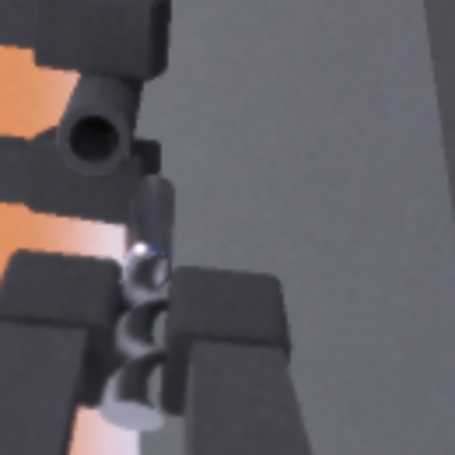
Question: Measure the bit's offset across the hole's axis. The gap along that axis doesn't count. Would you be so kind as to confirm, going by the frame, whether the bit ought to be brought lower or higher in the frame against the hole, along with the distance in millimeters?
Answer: Higher, 6 mm
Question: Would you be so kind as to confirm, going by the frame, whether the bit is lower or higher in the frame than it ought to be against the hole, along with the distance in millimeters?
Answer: Lower, 6 mm
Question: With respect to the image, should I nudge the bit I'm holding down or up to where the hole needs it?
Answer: up
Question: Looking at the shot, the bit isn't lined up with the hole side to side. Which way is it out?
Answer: Right
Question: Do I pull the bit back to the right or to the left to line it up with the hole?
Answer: left
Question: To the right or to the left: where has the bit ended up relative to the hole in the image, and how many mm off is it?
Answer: To the right, 7 mm
